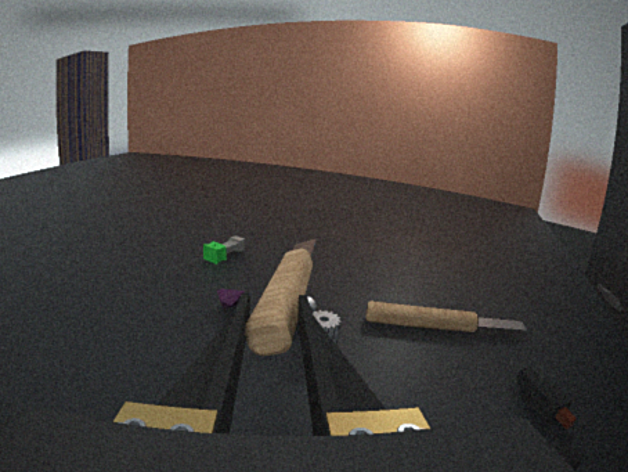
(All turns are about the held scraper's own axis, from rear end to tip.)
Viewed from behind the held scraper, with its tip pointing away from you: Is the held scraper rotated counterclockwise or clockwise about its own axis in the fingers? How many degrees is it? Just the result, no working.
counterclockwise, 18.6 deg
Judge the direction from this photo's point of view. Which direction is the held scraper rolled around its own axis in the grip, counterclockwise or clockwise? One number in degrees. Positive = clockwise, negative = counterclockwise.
-18.6
